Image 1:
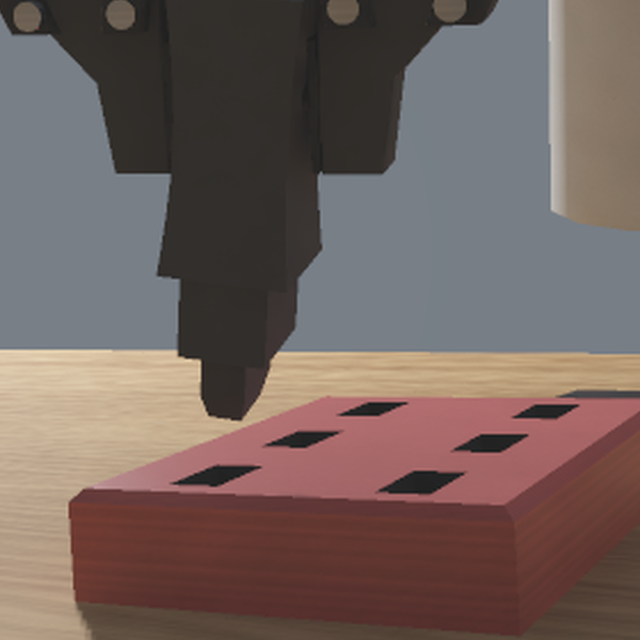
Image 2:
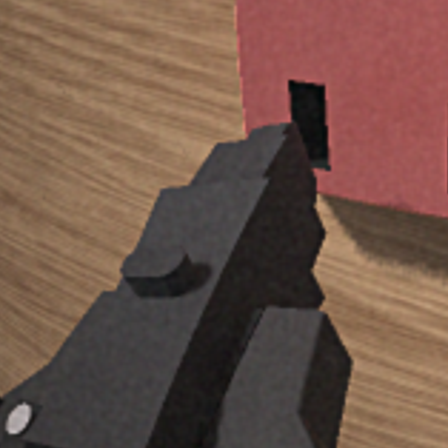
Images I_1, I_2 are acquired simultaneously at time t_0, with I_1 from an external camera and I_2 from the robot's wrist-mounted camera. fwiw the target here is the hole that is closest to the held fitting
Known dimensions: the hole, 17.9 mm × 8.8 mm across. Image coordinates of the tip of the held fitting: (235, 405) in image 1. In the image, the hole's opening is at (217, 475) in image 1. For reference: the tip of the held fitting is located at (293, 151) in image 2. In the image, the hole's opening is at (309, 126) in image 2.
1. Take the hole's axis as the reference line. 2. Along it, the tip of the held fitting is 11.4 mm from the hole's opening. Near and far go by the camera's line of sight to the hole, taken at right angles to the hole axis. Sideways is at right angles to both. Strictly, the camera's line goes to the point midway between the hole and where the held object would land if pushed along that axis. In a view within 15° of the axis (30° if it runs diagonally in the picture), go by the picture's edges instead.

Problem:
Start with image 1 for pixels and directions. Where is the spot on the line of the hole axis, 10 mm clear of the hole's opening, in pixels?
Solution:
(213, 413)
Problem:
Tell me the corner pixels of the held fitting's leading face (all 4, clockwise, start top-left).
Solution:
(229, 389), (260, 394), (241, 421), (208, 416)
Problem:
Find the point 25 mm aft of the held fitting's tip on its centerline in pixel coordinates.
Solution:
(241, 256)
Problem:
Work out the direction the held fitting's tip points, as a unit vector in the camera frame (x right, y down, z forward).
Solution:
[-0.02, 0.95, 0.30]
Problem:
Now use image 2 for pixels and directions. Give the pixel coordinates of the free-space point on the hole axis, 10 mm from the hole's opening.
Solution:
(281, 146)
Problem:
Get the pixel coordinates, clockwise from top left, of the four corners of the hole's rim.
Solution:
(288, 79), (325, 84), (330, 171), (295, 164)
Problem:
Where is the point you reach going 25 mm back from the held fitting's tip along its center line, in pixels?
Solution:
(240, 249)
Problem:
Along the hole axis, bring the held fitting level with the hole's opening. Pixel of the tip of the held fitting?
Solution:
(324, 127)
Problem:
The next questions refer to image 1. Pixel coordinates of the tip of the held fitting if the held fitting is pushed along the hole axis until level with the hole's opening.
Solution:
(239, 475)
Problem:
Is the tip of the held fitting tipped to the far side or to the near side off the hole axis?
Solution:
far side
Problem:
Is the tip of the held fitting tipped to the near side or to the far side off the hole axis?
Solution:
far side
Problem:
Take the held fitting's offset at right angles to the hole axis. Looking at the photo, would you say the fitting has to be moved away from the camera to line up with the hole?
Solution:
Yes
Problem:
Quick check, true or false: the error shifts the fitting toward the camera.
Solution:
True
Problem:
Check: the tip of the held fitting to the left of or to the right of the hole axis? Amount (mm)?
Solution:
4 mm right
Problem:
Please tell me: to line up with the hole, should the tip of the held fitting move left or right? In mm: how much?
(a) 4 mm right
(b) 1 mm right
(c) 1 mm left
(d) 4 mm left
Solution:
d
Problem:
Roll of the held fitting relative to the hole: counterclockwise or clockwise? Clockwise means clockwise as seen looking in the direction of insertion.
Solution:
counterclockwise
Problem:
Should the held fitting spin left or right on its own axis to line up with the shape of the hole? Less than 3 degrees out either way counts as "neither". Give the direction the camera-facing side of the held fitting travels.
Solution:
left
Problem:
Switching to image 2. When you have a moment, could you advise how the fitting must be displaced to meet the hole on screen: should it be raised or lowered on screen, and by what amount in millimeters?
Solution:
Raised, 2 mm
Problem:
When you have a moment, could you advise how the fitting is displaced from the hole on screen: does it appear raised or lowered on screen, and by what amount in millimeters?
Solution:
Lowered, 2 mm
